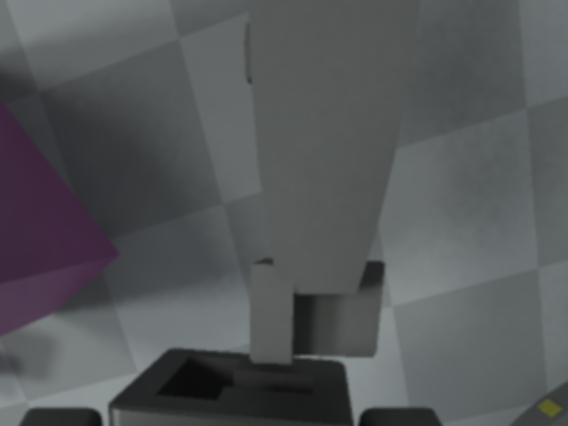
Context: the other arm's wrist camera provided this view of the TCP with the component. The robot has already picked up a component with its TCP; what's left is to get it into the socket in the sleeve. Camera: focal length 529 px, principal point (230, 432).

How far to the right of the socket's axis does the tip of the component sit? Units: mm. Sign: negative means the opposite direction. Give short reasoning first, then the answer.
Leading end at (314, 351), socket at (242, 378)
Gap along the axis ≈ 2.3 mm
Pushed straight in, it lands at (312, 369)
Its miss has a component of 69.1 px right
Scale that way ≈ 8.14 px/mm
Offset = 69.1 / 8.14 = 8.5 mm
=> 8.5
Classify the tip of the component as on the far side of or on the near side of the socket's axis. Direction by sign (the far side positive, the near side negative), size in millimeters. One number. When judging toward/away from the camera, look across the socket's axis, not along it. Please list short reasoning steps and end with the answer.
Leading end at (314, 351), socket at (242, 378)
Gap along the axis ≈ 2.3 mm
Pushed straight in, it lands at (312, 369)
Its miss has a component of 13.6 px to the far side
Scale that way ≈ 2.33 px/mm
Offset = 13.6 / 2.33 = 5.8 mm
=> 5.8
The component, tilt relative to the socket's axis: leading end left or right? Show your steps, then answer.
Leading end at (314, 351)
30 mm back along its center line: (330, 71)
If it were straight, that would be at (343, 68)
The difference has a component of 12.6 px left
At about 9.65 px/mm, that's 12.6 / 9.65 = 1.3 mm
Its tail end leans asin(1.3 / 30) = 2° that way, so its leading end points right
=> right
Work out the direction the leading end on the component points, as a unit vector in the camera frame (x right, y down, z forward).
[0.00, 0.94, 0.35]
